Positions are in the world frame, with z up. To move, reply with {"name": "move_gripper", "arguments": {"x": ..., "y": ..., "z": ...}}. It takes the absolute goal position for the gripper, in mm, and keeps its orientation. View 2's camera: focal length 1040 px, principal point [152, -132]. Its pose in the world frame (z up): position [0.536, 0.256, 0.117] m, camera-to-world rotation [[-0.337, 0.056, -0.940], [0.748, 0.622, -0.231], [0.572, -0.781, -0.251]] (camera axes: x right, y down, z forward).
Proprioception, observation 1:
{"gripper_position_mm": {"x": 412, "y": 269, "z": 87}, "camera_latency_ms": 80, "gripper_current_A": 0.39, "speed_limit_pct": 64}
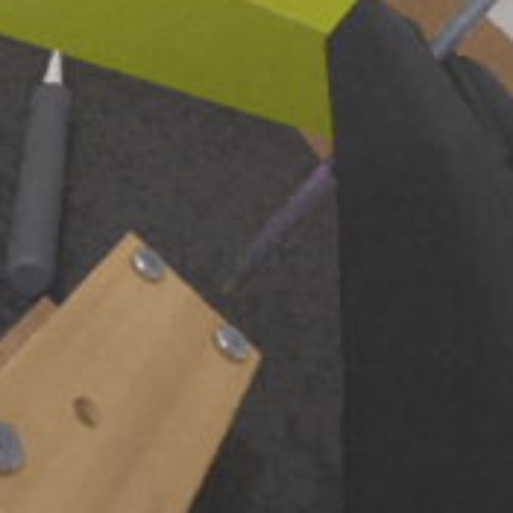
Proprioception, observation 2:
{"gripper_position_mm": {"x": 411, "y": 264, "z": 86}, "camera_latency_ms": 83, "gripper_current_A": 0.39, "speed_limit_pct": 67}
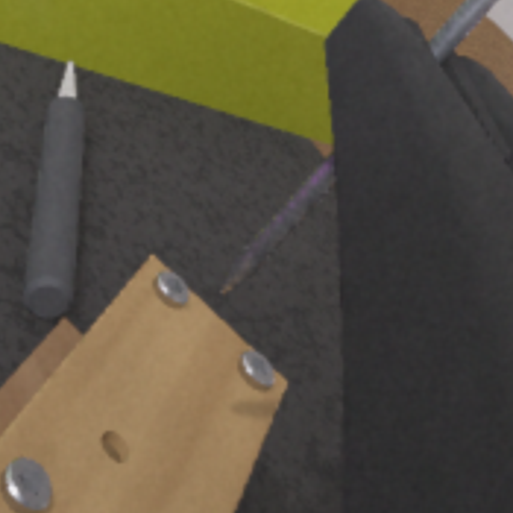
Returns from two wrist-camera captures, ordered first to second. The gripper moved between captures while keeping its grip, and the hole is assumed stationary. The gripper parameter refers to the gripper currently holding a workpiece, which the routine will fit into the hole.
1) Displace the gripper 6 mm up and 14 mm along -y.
{"name": "move_gripper", "arguments": {"x": 411, "y": 250, "z": 92}}

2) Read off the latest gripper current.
0.39 A
